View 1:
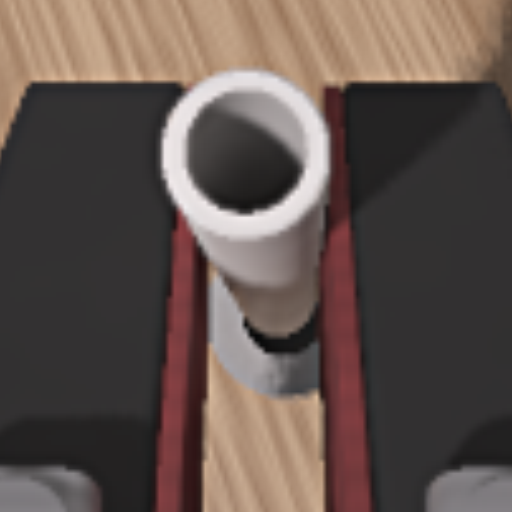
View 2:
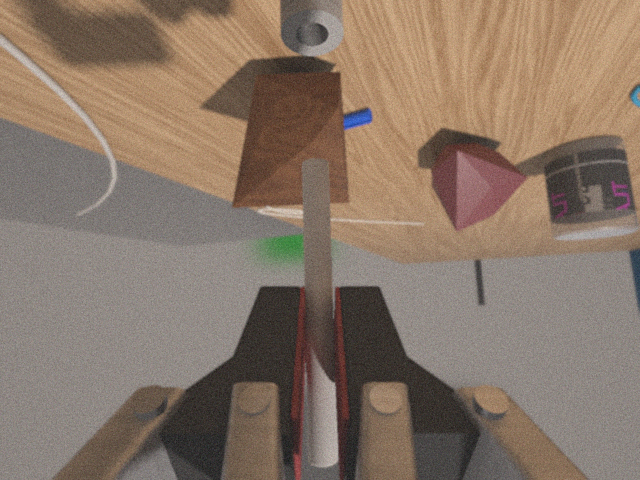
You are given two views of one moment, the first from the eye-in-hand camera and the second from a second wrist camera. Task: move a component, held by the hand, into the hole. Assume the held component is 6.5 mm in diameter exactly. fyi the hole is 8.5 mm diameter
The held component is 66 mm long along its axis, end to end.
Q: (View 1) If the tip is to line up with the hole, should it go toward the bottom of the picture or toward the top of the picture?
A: Up
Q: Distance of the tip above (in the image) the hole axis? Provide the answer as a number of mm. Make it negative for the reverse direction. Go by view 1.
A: -0.8
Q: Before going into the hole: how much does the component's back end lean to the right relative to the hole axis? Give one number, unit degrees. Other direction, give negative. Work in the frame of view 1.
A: 0
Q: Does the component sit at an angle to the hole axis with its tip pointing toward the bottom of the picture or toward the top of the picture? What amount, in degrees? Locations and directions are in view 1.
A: 0 degrees
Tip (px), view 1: (277, 294)
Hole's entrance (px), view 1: (282, 314)
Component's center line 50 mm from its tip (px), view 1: (258, 209)
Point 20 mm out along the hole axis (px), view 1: (279, 299)
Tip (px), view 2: (315, 163)
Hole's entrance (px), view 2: (312, 34)
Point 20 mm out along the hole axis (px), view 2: (313, 106)
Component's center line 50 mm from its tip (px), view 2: (321, 380)
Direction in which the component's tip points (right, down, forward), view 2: [-0.03, -0.99, 0.15]
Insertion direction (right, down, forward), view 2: [-0.03, -0.99, 0.15]
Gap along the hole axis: 35.2 mm
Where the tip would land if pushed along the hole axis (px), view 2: (312, 32)
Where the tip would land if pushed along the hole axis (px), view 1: (282, 321)
